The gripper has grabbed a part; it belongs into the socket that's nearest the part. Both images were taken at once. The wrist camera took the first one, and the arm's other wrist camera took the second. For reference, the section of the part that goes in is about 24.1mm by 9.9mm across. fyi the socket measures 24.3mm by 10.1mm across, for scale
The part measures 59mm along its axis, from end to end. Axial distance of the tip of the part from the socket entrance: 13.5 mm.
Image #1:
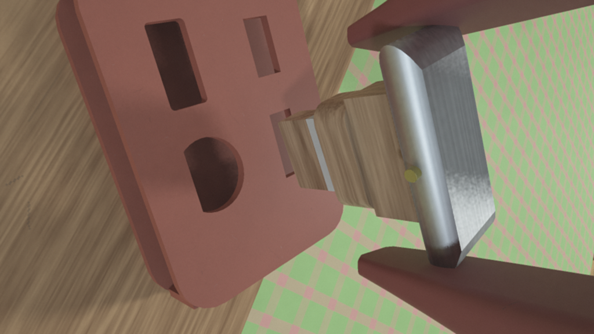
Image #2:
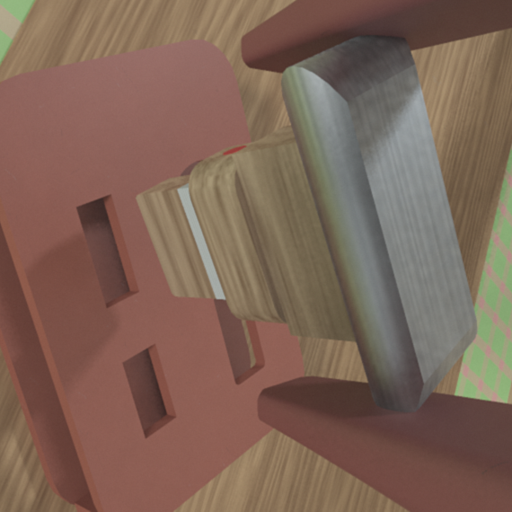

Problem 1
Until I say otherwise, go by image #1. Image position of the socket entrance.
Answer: [288, 143]

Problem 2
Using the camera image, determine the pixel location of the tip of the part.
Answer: [298, 149]

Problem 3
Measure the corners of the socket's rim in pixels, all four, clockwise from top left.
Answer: [269, 115], [289, 108], [305, 168], [286, 178]

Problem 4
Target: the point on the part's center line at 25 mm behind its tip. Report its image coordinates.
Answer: [354, 149]

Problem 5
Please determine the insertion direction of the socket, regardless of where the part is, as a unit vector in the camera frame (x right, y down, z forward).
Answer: [-0.66, -0.02, 0.75]

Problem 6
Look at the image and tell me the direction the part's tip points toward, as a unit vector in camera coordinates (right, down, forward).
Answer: [-0.66, -0.03, 0.75]

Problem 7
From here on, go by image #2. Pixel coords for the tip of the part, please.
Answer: [168, 237]

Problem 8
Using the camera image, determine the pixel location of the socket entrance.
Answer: [108, 251]

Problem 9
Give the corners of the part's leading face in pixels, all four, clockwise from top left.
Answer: [135, 197], [165, 181], [199, 274], [171, 293]

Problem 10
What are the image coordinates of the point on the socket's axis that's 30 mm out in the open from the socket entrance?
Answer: [198, 250]

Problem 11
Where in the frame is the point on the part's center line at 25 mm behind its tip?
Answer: [253, 233]

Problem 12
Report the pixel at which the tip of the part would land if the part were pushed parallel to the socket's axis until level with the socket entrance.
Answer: [131, 238]

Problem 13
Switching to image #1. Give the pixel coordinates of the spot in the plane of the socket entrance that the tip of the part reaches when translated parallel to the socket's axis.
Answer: [273, 150]

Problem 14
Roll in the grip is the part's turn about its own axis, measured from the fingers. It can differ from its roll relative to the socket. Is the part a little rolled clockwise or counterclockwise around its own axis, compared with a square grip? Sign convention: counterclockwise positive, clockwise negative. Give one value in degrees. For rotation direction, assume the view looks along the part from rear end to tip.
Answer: +21

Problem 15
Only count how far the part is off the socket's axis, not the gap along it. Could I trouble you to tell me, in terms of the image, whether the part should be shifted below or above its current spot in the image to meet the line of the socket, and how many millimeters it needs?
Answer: Above, 2.5 mm

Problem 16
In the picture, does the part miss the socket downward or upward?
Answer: It misses downward in the picture.

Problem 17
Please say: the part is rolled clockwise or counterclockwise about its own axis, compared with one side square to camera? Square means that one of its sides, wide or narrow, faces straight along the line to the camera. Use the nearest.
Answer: counterclockwise

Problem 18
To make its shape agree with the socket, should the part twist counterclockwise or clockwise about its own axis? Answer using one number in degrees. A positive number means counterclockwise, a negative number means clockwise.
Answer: -5

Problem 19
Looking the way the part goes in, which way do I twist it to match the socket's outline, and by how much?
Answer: Clockwise, 5°

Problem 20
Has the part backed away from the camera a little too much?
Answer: No

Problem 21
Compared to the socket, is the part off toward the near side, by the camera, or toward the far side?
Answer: Toward the near side, 6.8 mm.
